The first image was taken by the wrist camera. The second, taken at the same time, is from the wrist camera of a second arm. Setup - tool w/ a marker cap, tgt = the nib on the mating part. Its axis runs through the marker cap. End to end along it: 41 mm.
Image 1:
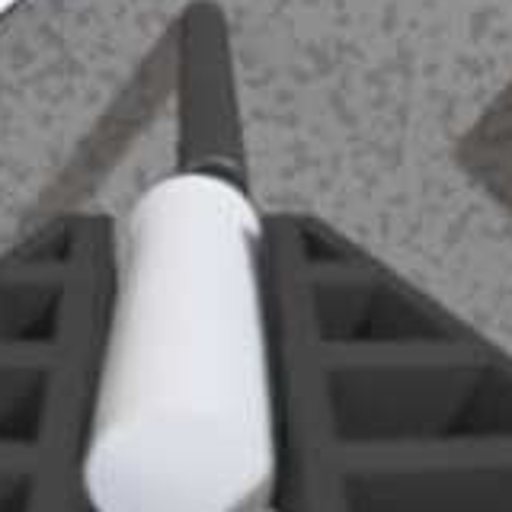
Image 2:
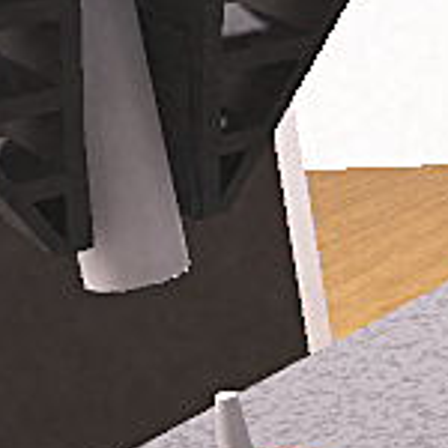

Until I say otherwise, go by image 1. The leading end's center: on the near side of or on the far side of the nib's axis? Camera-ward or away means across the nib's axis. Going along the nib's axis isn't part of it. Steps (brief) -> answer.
Image 1: leading end at [193, 233], nib at [217, 264]
Image 2: leading end at [137, 276], nib at [226, 395]
Let g be the gap along the axis, d the offset away from image 1's camera, and s the offset to the right in image 1
s ≈ -2.8 mm
In image 1 it looks -3.7 mm out along the axis: 0.5 g + 0.87 d + 0.02 s = -3.7
In image 2 it looks 17.8 mm out along the axis: 0.96 g - 0.25 d + 0.14 s = 17.8
Solving: g = 15.5 mm, d = -13.1 mm
Final answer: Near side

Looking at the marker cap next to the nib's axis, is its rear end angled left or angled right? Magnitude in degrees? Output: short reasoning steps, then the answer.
Leading end at [193, 233]
30 mm back along its center line: [184, 396]
If it were straight, that would be at [195, 396]
The difference has a component of 11.8 px left
At about 11.6 px/mm, that's 11.8 / 11.6 = 1.0 mm
Its rear end leans asin(1.0 / 30) = 2° that way, so its leading end points right
Final answer: Left, 2°
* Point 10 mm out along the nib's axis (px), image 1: [219, 304]
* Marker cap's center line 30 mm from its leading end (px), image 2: [89, 55]
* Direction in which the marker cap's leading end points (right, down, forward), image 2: [0.19, 0.95, 0.25]
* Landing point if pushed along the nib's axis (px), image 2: [158, 385]
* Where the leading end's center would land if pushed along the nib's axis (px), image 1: [192, 175]

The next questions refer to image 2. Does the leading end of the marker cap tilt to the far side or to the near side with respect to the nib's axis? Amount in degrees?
Far side, 1°

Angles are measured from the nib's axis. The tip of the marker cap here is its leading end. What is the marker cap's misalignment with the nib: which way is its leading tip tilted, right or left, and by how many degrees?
Right, 2 degrees
